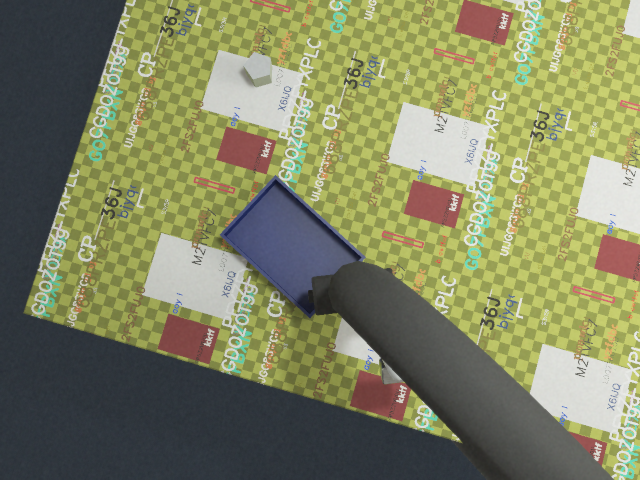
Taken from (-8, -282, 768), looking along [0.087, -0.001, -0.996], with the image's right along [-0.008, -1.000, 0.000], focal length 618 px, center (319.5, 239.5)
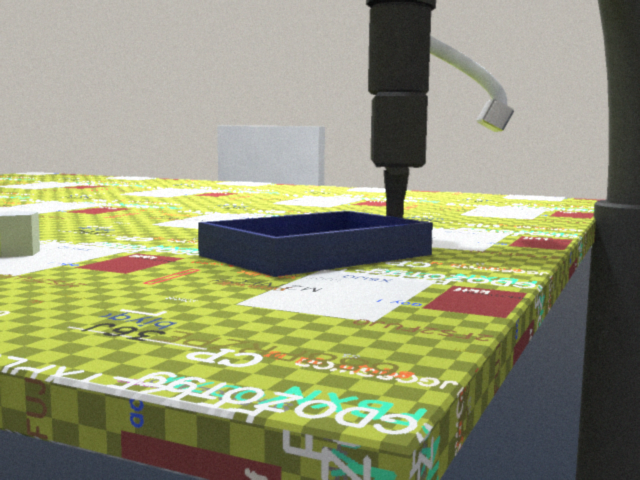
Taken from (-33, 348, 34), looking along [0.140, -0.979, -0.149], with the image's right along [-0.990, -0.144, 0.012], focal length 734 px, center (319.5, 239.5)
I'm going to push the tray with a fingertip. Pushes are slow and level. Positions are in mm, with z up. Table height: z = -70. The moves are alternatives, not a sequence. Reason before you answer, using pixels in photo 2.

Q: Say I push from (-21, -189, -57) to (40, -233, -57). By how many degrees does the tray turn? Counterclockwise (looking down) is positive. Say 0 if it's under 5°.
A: Center of mass: (316, 245)
Path: (407, 255) to (333, 243)
Looking along the push, its line passes 2 mm left of the center of mass.
That leaves almost no lever to turn it.
Answer: 0

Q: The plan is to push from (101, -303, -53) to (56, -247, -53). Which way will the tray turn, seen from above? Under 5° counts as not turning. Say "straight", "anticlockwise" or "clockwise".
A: Center of mass: (316, 245)
Path: (276, 225) to (316, 235)
The line of the push goes through the center of mass.
That leaves almost no lever to turn it.
Answer: straight

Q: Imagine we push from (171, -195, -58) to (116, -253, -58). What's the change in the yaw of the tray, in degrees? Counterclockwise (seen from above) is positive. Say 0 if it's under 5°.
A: Center of mass: (316, 245)
Path: (160, 246) to (247, 238)
Looking along the push, its line passes 48 mm left of the center of mass.
Pushing on the left turns it clockwise.
Answer: -18
